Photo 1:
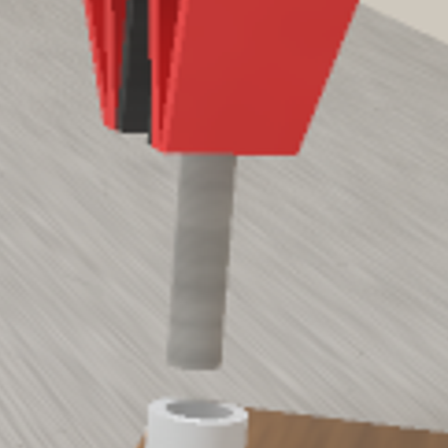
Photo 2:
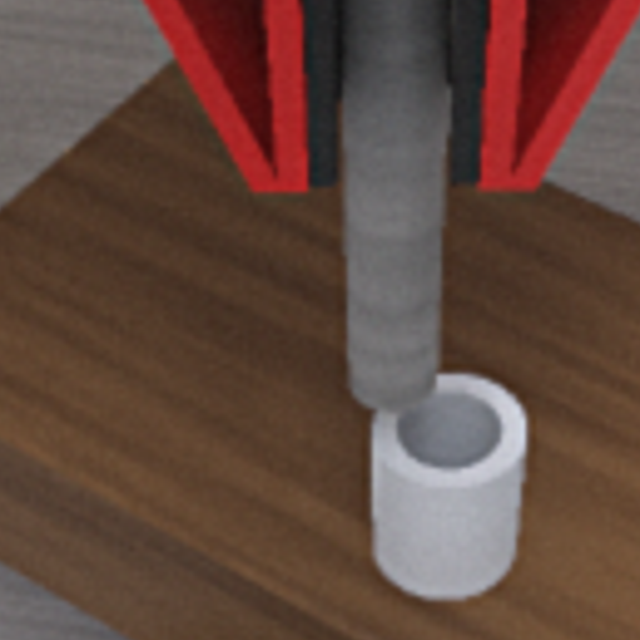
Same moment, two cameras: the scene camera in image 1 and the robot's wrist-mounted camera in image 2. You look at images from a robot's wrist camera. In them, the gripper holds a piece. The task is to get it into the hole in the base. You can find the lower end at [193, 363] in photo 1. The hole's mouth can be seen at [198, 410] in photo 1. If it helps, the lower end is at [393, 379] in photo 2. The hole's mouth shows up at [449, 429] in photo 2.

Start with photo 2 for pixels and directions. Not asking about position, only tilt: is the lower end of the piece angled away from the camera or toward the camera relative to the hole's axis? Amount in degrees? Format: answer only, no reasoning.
Away, 1 degree
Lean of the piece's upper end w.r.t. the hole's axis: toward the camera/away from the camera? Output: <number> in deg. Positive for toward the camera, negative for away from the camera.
1
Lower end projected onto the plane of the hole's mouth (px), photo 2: [392, 420]
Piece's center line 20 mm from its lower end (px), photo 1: [206, 177]
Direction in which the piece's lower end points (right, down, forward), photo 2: [0.04, 0.50, 0.86]
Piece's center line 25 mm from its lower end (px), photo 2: [394, 67]
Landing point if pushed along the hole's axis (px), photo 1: [189, 400]
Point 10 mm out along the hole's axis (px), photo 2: [454, 322]
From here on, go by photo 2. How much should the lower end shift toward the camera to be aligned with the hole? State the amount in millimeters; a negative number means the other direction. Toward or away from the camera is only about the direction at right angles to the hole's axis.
0.8
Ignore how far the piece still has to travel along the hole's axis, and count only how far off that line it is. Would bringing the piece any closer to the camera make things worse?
No
